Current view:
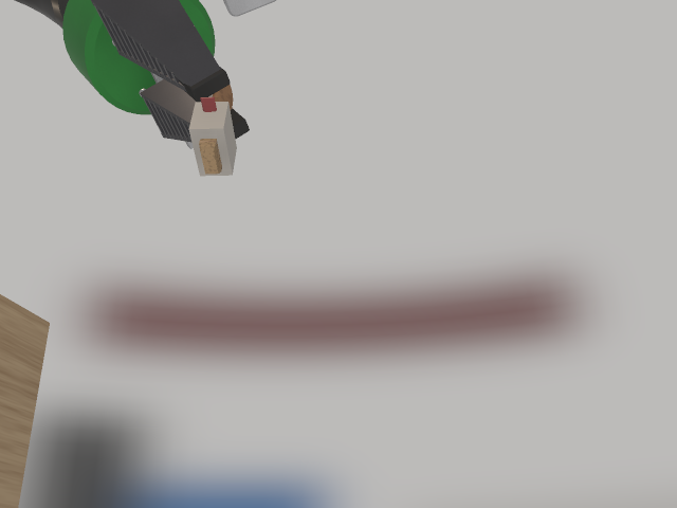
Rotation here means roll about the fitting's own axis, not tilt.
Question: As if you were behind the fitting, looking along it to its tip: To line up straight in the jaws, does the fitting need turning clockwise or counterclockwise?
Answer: clockwise

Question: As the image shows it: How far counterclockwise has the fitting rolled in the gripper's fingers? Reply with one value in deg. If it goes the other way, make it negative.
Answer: -11

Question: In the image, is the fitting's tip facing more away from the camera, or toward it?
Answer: toward
